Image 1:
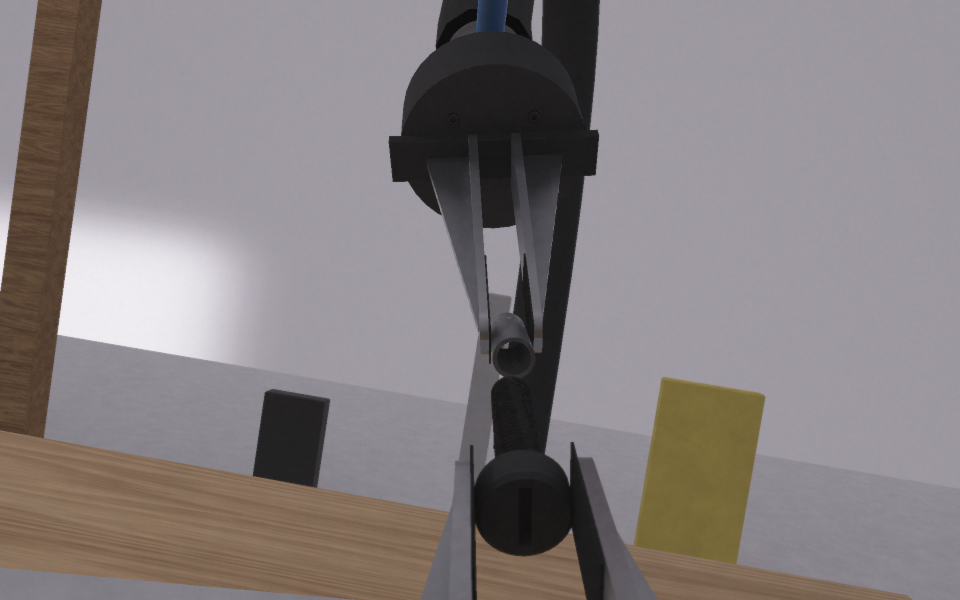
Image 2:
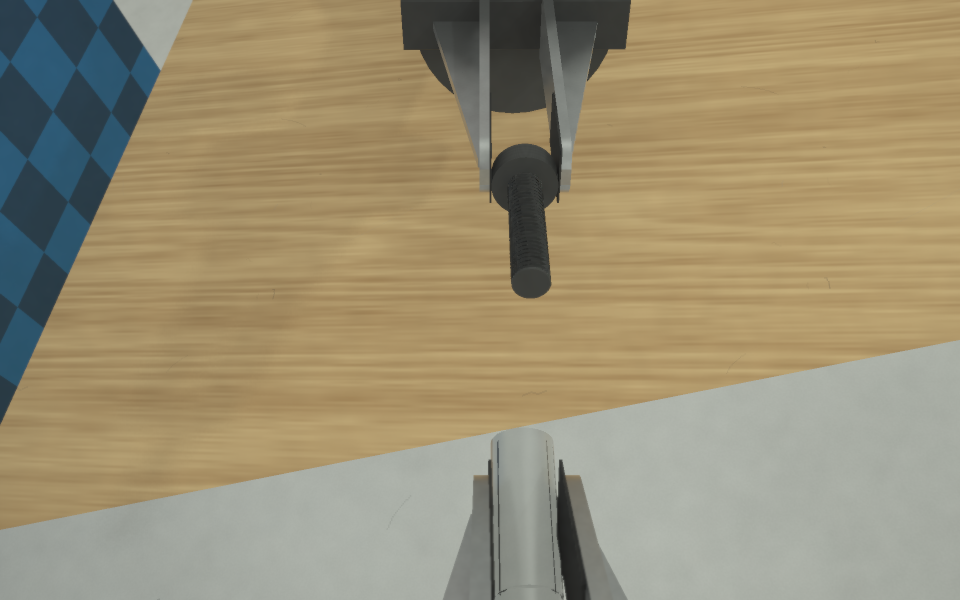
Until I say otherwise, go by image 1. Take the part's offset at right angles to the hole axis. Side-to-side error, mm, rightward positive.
-3.7 mm

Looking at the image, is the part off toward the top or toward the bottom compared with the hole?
It's off toward the top of the image.

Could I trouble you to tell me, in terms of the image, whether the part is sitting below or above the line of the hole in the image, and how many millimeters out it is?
Above, 1.7 mm

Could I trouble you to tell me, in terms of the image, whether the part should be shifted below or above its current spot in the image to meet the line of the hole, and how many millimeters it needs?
Below, 1.7 mm

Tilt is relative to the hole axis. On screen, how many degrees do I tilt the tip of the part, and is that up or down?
9.9°, down
